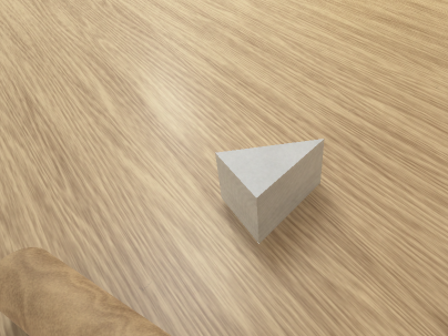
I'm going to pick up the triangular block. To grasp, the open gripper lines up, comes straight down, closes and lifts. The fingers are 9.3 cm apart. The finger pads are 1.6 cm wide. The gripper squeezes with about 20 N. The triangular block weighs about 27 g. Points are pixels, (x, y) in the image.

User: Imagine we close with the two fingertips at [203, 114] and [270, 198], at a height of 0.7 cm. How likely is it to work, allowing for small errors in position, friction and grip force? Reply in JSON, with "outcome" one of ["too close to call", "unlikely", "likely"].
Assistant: {"outcome": "unlikely"}
